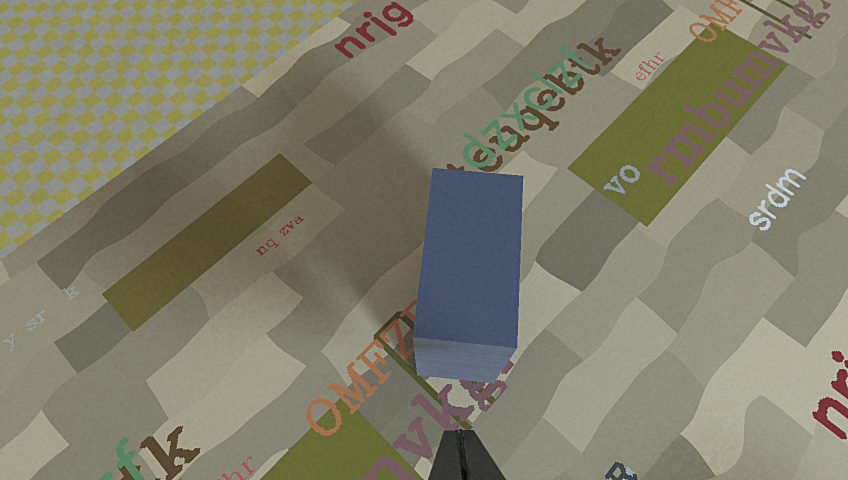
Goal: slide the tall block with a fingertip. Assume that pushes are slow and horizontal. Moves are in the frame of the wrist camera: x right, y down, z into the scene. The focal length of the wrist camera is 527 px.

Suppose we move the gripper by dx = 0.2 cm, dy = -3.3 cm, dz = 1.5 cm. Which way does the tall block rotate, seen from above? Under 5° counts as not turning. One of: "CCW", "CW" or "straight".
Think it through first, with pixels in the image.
The push goes from [458, 452] to [462, 344].
In the image, it goes mostly up.
The center of mass is at [465, 284]. Projected to the push's height, it's at [468, 271].
The push's line passes through the center of mass.
Pushing up, through the center of mass, slides it with almost no turn.
Answer: straight

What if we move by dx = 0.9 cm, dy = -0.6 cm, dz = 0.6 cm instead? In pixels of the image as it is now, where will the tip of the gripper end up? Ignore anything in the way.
[483, 428]
